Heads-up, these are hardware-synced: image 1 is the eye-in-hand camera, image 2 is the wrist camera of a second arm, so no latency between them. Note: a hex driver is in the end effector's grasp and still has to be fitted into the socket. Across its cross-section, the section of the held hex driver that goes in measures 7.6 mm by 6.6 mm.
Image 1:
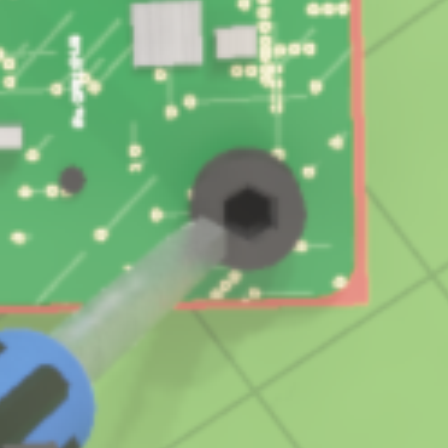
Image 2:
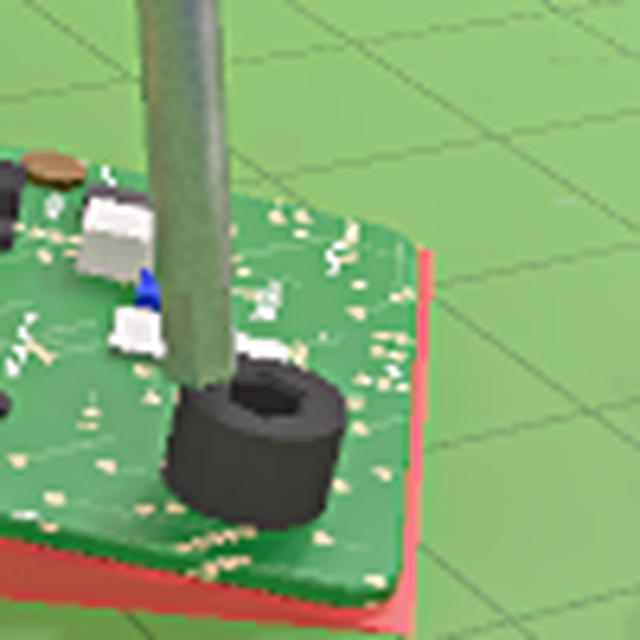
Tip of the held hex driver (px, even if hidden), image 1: (203, 241)
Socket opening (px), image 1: (248, 215)
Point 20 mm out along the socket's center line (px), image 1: (253, 245)
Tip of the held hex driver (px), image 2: (201, 373)
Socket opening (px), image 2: (265, 394)
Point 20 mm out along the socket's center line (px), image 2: (308, 207)
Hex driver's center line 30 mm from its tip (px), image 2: (182, 74)
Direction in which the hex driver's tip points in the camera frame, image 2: [0.04, 0.87, 0.50]
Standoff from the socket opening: 2.3 mm
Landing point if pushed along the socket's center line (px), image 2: (196, 395)
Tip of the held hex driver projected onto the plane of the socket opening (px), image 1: (203, 237)
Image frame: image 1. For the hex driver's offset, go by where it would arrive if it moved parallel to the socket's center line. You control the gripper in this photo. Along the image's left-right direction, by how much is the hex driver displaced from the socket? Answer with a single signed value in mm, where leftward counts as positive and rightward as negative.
+6.3 mm
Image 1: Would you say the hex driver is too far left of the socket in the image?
Yes
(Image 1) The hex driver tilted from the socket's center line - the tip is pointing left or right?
Right
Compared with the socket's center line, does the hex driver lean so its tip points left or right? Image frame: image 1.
Right
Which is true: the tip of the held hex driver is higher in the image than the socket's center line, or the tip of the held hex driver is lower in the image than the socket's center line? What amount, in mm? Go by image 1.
Lower, 3.6 mm
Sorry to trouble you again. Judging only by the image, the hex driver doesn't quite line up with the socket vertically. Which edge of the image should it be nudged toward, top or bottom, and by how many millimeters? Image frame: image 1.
Top, 3.6 mm
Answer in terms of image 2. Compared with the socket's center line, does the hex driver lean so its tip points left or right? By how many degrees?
Right, 14.2°
